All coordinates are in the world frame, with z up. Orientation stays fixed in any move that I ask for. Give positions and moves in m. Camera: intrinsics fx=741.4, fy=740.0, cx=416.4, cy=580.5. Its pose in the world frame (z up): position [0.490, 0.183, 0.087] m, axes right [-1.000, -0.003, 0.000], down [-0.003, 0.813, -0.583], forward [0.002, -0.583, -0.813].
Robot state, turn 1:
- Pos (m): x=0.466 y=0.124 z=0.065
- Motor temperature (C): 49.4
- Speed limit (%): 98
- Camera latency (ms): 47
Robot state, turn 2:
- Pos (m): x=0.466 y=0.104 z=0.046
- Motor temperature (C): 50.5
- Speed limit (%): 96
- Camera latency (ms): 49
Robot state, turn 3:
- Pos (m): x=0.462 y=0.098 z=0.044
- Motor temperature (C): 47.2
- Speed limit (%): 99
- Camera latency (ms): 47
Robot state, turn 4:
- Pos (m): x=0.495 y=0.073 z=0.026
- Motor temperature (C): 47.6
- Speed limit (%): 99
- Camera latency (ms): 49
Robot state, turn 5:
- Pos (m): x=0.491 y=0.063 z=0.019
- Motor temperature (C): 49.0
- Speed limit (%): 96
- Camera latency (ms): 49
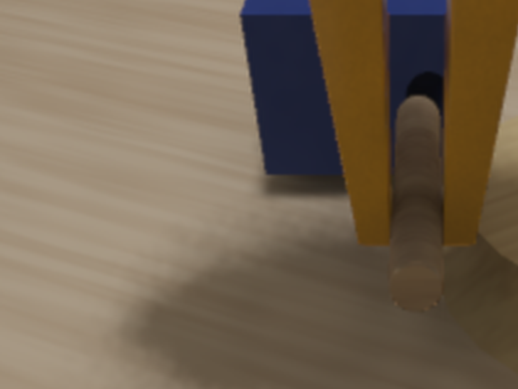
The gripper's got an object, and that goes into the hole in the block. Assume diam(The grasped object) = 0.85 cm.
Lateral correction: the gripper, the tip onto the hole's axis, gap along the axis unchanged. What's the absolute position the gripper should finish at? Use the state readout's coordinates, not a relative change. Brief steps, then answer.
Now at x=0.491 y=0.063 z=0.019
Move by x=-0.002 y=0.000 z=-0.001
x: 0.491 - 0.002 = 0.489
y: 0.063 + 0.000 = 0.063
z: 0.019 - 0.001 = 0.018
Answer: x=0.489 y=0.063 z=0.018
